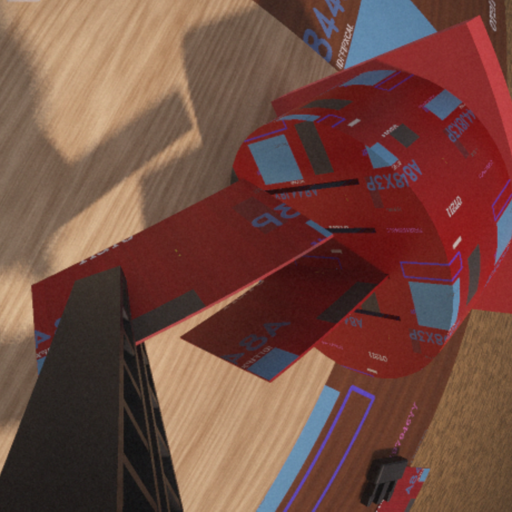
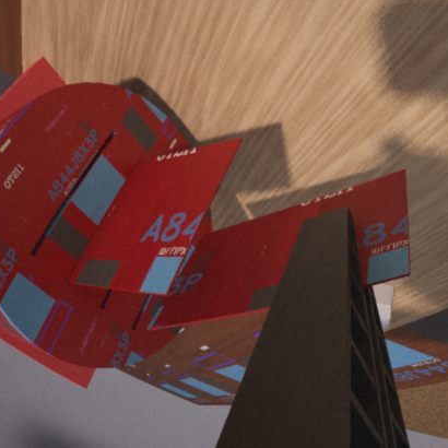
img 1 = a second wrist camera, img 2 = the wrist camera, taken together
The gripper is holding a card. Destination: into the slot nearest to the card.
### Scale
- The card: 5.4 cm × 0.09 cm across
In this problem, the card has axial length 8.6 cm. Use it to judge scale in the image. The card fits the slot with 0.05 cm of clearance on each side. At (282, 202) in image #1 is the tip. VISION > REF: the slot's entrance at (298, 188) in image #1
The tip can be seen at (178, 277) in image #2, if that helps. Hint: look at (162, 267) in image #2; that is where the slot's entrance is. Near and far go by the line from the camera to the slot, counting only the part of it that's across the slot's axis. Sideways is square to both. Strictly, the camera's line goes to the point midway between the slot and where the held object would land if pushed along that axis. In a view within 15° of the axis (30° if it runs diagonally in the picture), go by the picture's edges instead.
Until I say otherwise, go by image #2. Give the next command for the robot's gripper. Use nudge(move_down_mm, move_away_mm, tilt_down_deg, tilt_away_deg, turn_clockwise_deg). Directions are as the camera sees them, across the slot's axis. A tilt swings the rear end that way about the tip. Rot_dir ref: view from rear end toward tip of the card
nudge(-3.4, 1.6, 12, -8, -17)
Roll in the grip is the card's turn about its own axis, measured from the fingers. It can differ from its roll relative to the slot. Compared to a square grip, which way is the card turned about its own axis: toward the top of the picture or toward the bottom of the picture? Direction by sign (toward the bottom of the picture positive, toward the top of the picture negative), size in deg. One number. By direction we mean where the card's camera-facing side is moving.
0
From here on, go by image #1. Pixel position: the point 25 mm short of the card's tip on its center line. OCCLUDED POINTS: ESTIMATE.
(215, 239)
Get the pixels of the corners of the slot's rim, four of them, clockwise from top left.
(252, 192), (356, 178), (358, 184), (254, 196)
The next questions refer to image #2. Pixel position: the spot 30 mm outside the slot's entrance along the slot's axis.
(218, 269)
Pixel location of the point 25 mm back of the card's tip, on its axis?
(233, 263)
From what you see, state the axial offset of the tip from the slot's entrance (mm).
11.3
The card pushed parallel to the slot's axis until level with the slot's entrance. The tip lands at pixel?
(159, 276)
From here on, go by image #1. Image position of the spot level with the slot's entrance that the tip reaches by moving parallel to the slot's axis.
(305, 187)
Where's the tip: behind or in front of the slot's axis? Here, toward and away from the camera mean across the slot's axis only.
In front
